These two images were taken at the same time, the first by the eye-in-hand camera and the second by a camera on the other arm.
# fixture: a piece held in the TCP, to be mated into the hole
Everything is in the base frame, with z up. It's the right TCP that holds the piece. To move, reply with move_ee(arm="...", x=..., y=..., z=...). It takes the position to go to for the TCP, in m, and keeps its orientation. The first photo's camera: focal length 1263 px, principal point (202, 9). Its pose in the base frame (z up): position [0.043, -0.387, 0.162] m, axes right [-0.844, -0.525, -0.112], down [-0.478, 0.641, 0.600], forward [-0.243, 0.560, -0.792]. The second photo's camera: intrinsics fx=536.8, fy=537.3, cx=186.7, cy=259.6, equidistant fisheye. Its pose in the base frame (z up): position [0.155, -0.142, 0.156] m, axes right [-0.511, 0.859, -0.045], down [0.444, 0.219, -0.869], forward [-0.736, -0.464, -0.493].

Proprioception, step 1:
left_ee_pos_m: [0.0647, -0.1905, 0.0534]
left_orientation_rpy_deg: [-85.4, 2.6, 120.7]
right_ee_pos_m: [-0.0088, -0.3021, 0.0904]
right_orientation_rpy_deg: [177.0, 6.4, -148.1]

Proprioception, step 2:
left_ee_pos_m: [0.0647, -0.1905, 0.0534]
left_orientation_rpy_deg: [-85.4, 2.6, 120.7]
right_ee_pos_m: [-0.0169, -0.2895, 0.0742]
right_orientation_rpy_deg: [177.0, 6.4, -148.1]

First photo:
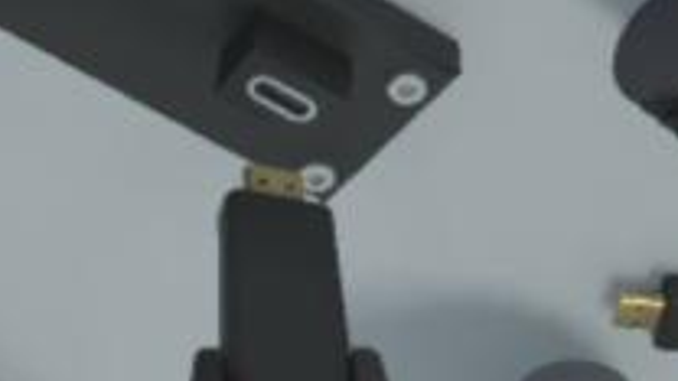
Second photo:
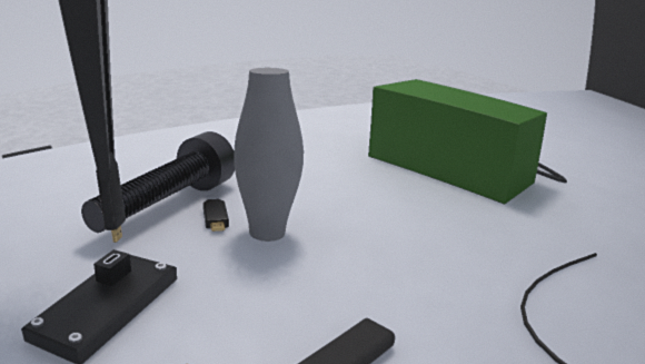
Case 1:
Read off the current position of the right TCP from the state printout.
[-0.0169, -0.2895, 0.0742]
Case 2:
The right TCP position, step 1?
[-0.0088, -0.3021, 0.0904]
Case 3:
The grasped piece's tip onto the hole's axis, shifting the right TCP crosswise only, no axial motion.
move_ee(arm="right", x=-0.0151, y=-0.2932, z=0.0742)
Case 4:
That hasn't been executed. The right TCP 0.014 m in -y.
move_ee(arm="right", x=-0.0169, y=-0.3035, z=0.0742)
